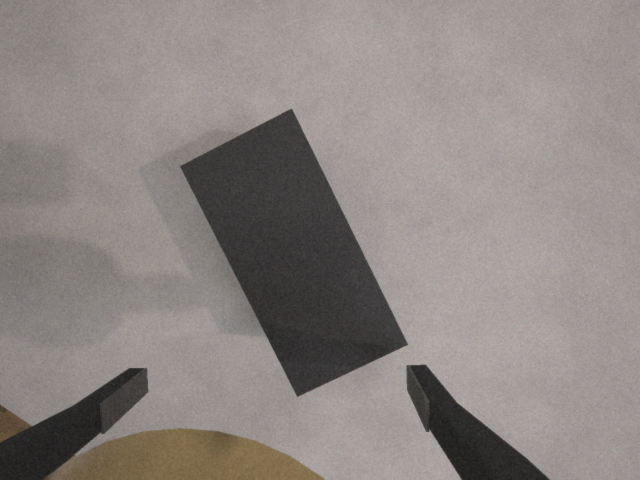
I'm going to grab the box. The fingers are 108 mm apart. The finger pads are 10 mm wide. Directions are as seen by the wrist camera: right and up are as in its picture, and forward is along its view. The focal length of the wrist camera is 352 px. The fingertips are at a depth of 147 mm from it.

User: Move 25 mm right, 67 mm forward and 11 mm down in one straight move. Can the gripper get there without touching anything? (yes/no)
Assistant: yes
